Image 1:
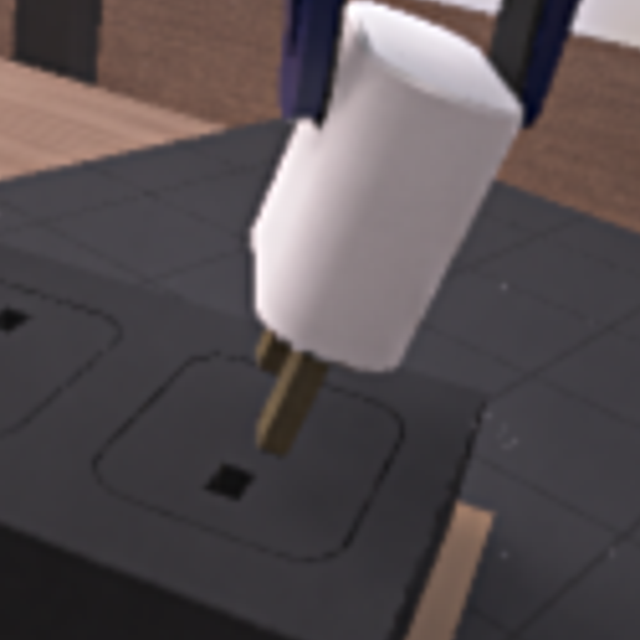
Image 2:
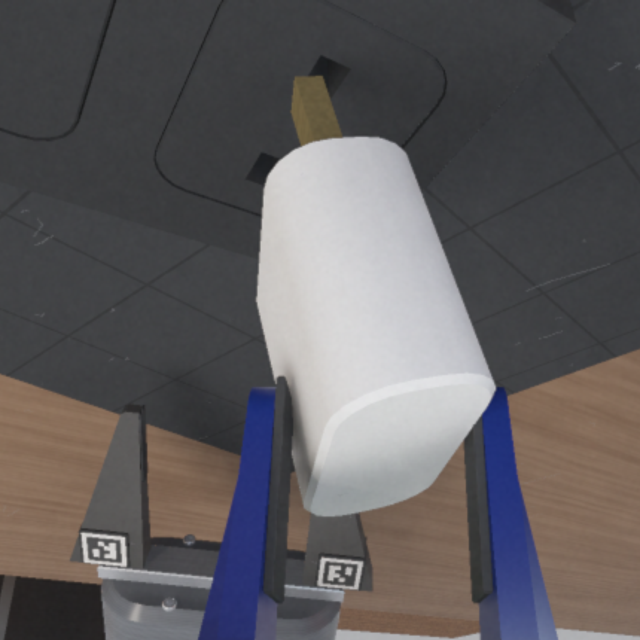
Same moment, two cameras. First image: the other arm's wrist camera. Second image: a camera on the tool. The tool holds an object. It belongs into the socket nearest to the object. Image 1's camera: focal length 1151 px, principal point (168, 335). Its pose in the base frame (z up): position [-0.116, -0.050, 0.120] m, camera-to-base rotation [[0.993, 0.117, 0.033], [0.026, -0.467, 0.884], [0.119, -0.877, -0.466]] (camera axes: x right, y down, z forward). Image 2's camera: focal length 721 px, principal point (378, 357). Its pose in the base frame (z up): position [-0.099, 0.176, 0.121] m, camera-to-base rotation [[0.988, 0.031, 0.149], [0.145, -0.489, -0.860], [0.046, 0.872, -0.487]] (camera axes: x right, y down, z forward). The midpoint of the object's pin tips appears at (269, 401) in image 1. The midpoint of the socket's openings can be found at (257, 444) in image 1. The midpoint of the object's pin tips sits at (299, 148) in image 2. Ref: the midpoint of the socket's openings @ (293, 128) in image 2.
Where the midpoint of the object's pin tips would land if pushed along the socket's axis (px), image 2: (299, 120)

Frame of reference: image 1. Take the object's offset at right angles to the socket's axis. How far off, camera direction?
1.9 mm too far from the camera.

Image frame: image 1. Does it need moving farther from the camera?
No.
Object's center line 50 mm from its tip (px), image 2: (383, 436)

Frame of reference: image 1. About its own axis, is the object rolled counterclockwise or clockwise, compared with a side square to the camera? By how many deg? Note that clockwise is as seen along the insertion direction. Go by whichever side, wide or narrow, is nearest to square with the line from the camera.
Counterclockwise, 13°

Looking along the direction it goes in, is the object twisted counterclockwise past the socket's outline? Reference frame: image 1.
Yes.

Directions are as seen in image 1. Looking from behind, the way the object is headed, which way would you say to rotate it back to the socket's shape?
Clockwise.

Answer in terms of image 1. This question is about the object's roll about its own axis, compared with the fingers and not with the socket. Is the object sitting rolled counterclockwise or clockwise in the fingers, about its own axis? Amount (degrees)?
Clockwise, 11°
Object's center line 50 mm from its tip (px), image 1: (419, 76)
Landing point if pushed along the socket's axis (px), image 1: (262, 438)
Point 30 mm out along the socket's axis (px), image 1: (292, 255)
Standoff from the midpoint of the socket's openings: 6.3 mm
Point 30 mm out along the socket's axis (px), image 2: (291, 278)

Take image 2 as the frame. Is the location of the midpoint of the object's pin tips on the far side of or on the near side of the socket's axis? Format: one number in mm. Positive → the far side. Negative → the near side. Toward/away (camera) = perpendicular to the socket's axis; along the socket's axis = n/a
-1.8
